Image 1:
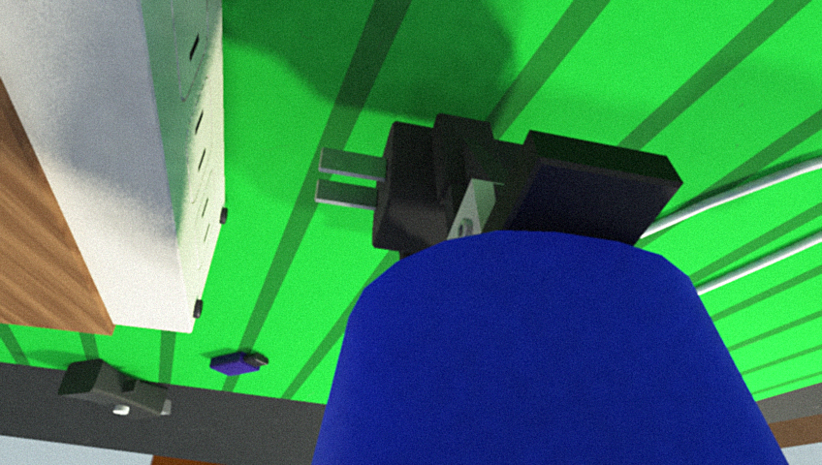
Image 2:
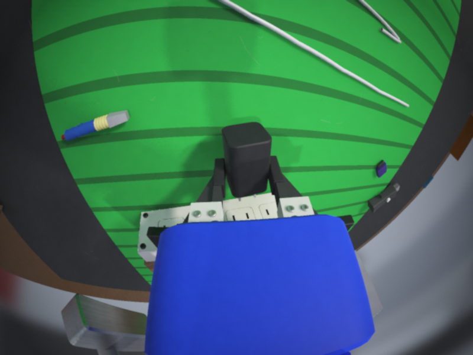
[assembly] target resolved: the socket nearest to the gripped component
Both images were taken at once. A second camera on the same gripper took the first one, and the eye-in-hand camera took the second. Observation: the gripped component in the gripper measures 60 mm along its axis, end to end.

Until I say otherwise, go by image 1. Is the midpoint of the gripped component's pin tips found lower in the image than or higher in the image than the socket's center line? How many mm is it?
2.4 mm lower
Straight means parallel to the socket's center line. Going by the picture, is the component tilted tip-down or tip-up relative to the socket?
tip-down
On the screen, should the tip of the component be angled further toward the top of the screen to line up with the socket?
Yes
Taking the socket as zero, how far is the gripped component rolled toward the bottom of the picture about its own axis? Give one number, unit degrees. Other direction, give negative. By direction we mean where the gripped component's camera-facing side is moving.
2.7
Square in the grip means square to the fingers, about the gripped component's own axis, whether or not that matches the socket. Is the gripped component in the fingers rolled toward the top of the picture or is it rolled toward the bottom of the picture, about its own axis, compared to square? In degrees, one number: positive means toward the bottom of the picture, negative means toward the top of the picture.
13.2
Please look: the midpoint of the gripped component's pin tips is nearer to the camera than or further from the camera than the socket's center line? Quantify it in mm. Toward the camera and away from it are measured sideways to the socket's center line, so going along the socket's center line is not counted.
3.3 mm further
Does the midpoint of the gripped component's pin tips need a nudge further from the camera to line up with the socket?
No
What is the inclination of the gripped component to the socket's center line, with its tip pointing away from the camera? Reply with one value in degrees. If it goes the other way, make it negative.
2.3
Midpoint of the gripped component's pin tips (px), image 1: (317, 175)
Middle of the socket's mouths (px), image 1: (200, 141)
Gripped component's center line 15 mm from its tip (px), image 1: (377, 184)
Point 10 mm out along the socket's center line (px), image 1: (245, 150)
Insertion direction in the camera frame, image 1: [-0.96, -0.17, -0.23]
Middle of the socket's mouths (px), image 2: (240, 217)
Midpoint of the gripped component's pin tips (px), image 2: (246, 196)
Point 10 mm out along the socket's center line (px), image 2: (241, 210)
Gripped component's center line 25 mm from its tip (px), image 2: (246, 174)
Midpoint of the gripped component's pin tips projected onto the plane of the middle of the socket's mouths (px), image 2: (244, 216)
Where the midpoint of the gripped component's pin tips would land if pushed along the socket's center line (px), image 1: (201, 152)
